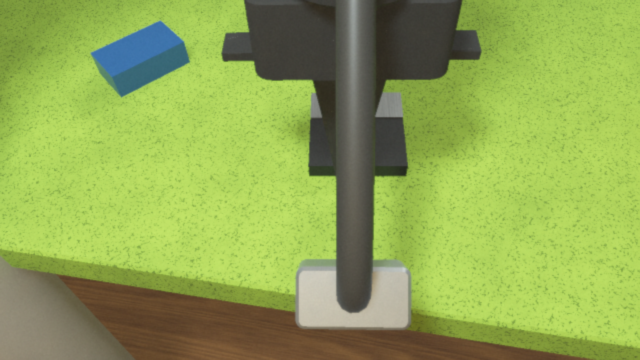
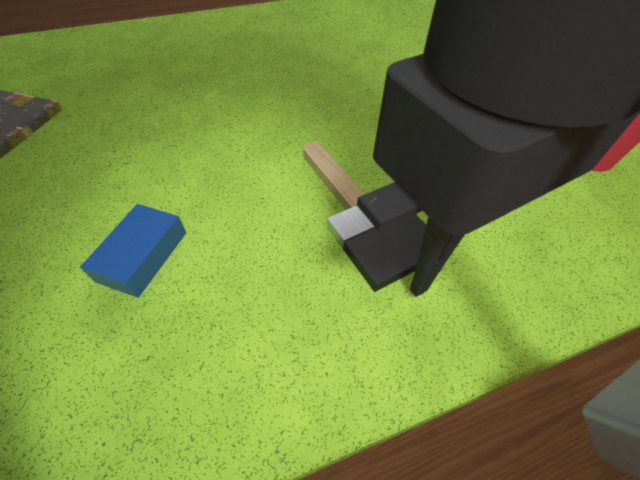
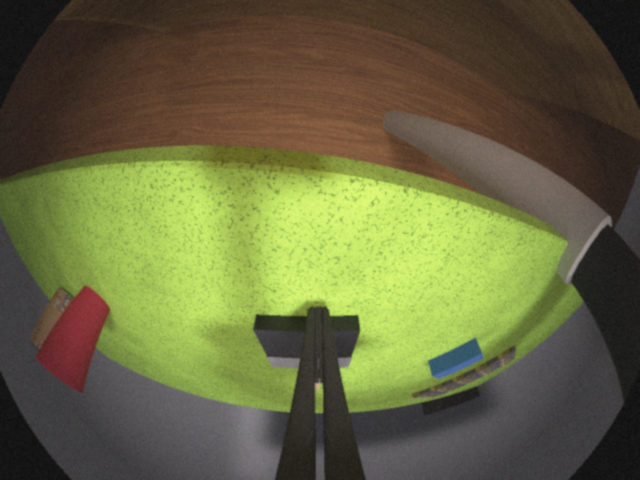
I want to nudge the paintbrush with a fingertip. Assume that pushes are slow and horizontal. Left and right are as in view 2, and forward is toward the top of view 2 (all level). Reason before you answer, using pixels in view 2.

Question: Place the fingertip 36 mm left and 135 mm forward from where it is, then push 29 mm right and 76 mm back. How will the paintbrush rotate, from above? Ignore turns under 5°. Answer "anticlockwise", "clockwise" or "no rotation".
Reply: Center of mass: [366, 215]
Path: [356, 166] to [397, 227]
Looking along the push, its line passes 18 mm left of the center of mass.
Pushing on the left turns it clockwise.
Answer: clockwise
